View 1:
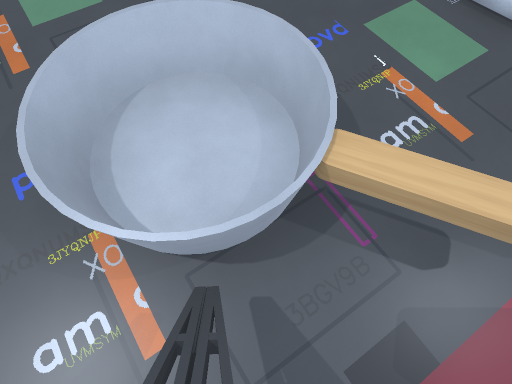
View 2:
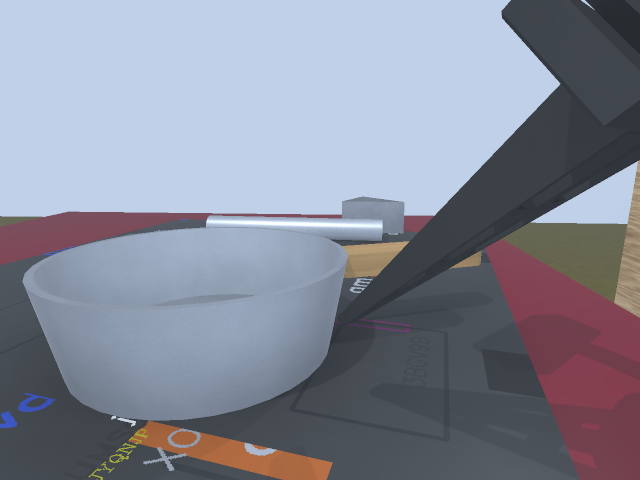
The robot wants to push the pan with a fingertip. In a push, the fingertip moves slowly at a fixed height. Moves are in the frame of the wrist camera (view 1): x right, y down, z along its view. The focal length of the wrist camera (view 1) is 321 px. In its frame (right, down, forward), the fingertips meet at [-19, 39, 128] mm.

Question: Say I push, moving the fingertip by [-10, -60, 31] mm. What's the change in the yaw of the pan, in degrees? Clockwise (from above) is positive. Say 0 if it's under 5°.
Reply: 0

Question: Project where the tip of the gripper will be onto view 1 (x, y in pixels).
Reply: [197, 150]

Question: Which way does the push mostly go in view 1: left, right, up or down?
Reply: up

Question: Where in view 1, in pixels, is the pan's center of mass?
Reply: [201, 135]

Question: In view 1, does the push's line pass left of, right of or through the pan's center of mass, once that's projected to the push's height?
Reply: Through it

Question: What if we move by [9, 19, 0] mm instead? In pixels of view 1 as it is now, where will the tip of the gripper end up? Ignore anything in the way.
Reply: [230, 338]

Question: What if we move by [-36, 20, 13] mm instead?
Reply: [129, 327]

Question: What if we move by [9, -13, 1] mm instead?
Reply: [230, 258]
